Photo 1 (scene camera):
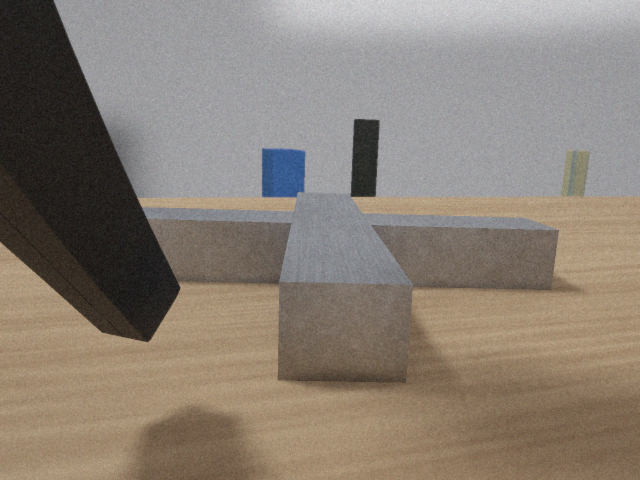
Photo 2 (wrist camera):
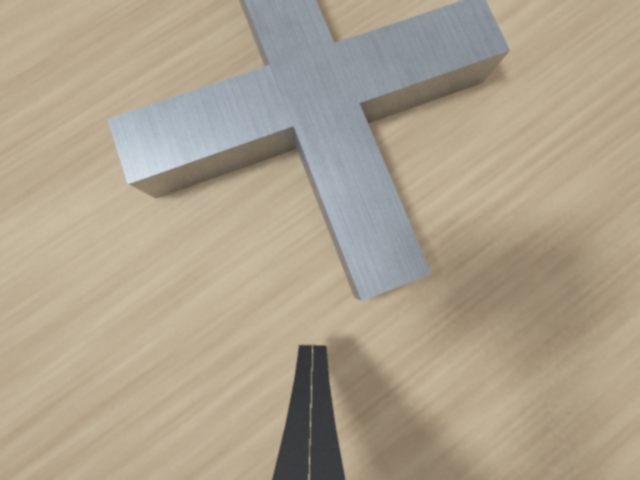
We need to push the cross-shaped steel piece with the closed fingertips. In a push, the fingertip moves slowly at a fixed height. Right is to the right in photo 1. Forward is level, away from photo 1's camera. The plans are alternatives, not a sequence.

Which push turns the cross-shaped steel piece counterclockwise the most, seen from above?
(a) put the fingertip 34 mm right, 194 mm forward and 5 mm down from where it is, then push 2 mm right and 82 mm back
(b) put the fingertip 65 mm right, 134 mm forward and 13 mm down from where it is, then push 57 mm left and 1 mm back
(b)

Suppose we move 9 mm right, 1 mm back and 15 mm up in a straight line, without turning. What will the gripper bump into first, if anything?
Nothing

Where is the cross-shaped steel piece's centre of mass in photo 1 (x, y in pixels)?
(328, 246)

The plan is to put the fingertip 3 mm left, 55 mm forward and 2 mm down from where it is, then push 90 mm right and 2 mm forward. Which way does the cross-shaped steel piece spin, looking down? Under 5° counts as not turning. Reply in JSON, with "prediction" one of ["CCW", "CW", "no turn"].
{"prediction": "CCW"}

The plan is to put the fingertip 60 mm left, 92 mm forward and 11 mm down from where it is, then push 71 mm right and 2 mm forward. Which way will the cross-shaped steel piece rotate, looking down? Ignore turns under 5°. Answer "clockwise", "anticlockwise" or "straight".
straight

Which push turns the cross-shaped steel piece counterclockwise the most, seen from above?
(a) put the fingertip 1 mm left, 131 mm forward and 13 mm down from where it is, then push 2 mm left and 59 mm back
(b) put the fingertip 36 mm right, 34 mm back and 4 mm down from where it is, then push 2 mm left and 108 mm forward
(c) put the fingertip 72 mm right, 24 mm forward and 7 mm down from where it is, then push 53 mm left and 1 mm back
(a)
